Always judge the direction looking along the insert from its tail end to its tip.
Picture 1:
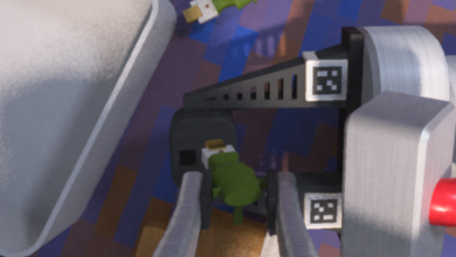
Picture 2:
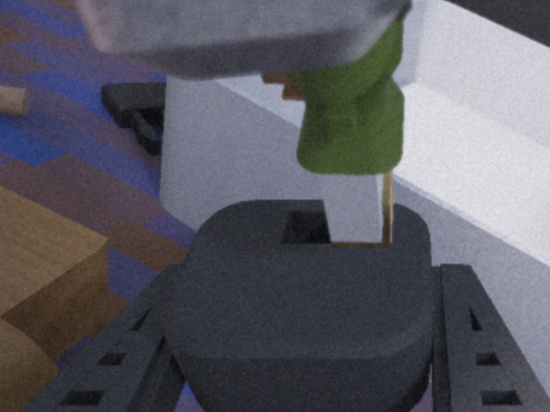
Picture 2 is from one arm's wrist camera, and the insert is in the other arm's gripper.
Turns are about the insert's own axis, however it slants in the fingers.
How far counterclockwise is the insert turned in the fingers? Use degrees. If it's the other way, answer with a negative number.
0
